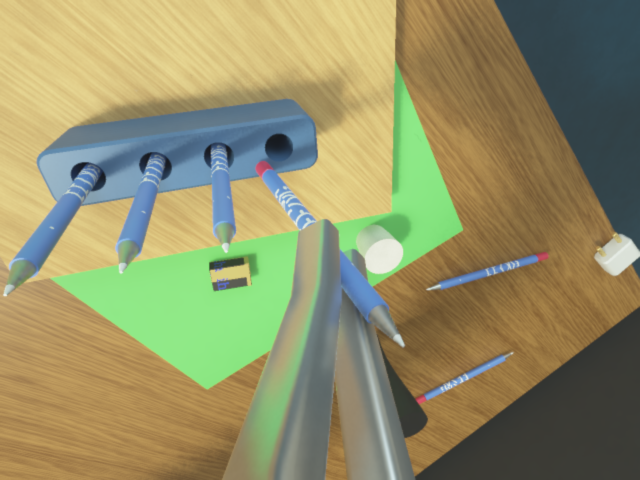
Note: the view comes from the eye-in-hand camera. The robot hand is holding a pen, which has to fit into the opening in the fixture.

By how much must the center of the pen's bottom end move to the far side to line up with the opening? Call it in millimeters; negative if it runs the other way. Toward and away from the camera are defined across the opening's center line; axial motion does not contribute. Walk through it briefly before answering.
Leading end at (262, 167), opening at (279, 147)
Gap along the axis ≈ 0.6 mm
Pushed straight in, it lands at (261, 166)
Its miss has a component of 11.3 px to the far side
Scale that way ≈ 1.95 px/mm
Offset = 11.3 / 1.95 = 5.8 mm
Answer: -5.8

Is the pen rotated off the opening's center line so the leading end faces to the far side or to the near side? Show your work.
Leading end at (262, 167)
50 mm back along its center line: (297, 212)
If it were straight, that would be at (276, 210)
The difference has a component of 9.7 px to the far side
At about 2.24 px/mm, that's 9.7 / 2.24 = 4.3 mm
Its tail end leans asin(4.3 / 50) = 5° that way, so its leading end points to the near side
Answer: near side

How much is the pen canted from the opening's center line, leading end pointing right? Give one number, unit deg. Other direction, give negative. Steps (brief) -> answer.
Leading end at (262, 167)
50 mm back along its center line: (297, 212)
If it were straight, that would be at (276, 210)
The difference has a component of 18.4 px right
At about 2.52 px/mm, that's 18.4 / 2.52 = 7.3 mm
Its tail end leans asin(7.3 / 50) = 8° that way, so its leading end points left
Answer: -8

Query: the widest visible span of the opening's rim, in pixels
29 px

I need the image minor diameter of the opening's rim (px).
28 px

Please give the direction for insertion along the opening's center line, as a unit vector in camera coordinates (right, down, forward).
[-0.25, -0.51, 0.83]

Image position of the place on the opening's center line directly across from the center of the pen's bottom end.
(279, 148)
